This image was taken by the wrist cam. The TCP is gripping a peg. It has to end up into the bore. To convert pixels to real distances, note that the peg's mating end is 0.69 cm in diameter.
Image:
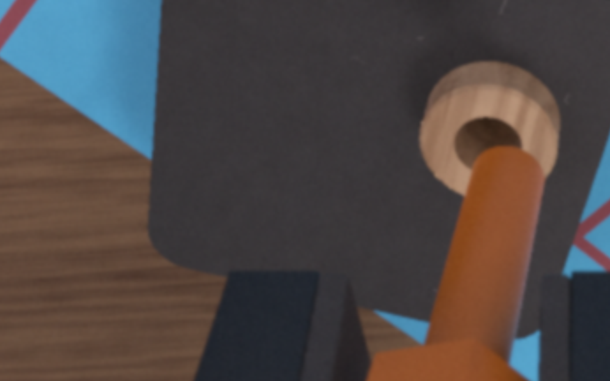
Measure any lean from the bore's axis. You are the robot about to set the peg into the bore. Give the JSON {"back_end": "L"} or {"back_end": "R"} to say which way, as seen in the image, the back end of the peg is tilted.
{"back_end": "L"}
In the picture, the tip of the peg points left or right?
right
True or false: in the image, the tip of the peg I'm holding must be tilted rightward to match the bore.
False
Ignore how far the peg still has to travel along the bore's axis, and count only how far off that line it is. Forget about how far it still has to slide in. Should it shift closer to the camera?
No
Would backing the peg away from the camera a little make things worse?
No
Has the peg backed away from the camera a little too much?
No
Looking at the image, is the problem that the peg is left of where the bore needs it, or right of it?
It's right of it.
